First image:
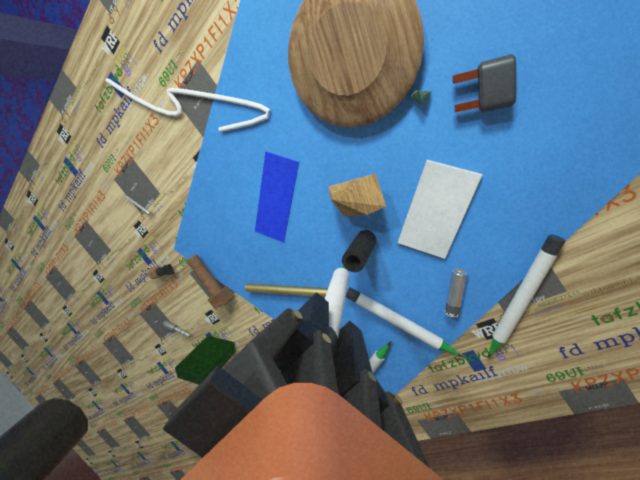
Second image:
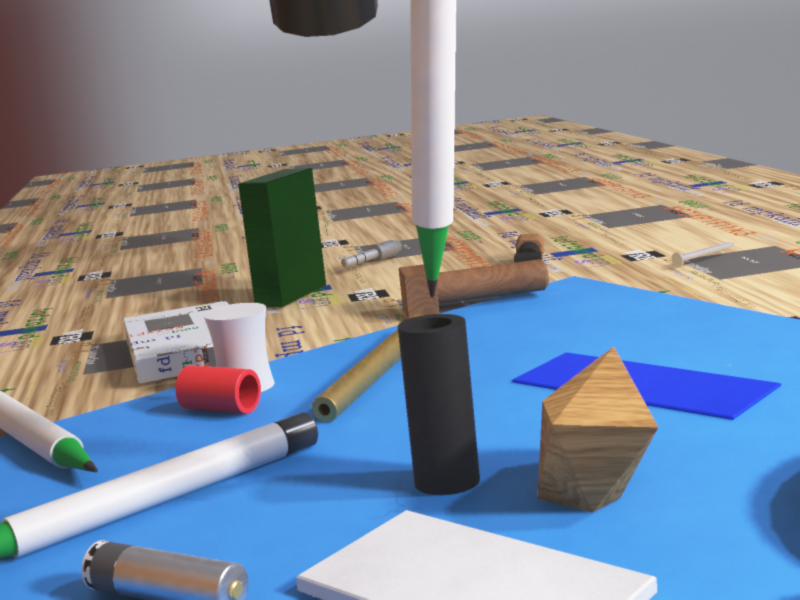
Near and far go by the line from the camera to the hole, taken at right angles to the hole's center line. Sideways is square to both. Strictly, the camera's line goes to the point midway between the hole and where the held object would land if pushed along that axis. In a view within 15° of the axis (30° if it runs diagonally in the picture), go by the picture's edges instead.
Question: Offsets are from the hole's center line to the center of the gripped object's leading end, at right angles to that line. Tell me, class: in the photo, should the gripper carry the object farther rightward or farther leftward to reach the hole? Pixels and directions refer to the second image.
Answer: It should carry it farther leftward.

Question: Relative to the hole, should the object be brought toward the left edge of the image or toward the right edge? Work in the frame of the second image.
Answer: It should be brought toward the left edge.

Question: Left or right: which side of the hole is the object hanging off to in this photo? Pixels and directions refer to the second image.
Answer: right

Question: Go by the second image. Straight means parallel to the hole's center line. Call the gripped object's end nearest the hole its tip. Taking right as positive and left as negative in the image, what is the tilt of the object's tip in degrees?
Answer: -5°

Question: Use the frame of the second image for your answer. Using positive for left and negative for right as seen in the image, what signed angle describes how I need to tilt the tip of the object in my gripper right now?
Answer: -5°

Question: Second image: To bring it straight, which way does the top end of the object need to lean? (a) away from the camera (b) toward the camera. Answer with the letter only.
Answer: a

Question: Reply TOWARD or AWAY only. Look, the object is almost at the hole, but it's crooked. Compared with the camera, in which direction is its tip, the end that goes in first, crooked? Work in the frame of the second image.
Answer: AWAY

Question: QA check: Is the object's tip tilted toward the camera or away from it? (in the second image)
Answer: The tip is tilted 16° away from the camera.

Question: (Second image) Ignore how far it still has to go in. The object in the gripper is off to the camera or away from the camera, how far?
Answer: Away from the camera, 7.4 mm.

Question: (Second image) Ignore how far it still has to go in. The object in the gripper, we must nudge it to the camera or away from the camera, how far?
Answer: To the camera, 7.4 mm.

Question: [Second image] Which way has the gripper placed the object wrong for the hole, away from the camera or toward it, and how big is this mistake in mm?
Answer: Away from the camera, 7.4 mm.
